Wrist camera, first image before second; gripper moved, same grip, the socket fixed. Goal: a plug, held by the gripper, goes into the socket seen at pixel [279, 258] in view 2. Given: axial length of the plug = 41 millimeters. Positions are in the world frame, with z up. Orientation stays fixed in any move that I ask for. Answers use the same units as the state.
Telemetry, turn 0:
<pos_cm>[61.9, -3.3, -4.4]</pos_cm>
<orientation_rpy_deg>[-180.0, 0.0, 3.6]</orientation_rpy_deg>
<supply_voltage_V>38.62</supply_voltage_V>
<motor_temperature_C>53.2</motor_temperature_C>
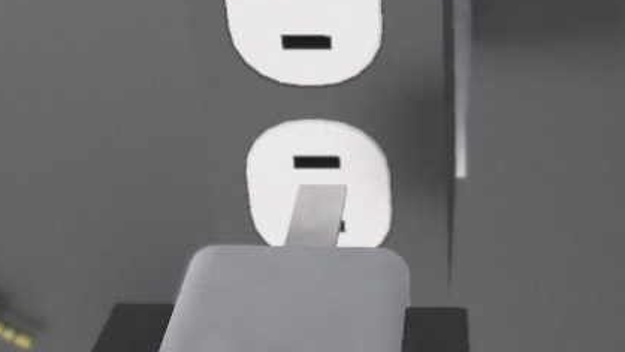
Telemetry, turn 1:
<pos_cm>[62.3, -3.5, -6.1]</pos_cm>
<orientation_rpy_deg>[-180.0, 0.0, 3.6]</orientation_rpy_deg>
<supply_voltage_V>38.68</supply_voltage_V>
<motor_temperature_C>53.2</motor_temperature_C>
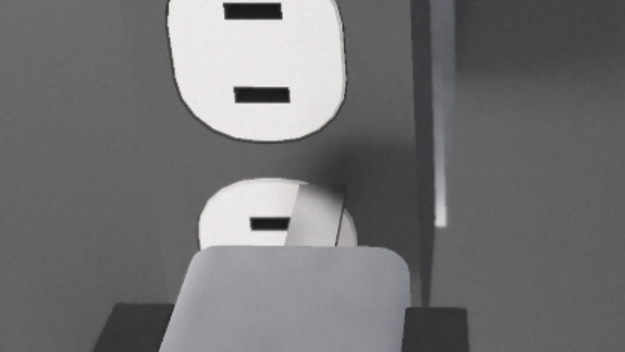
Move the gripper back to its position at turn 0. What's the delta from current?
[-0.4, 0.2, 1.7]
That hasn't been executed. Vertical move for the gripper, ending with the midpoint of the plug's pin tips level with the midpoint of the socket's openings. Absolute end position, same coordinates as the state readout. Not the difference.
[62.3, -3.5, -6.4]
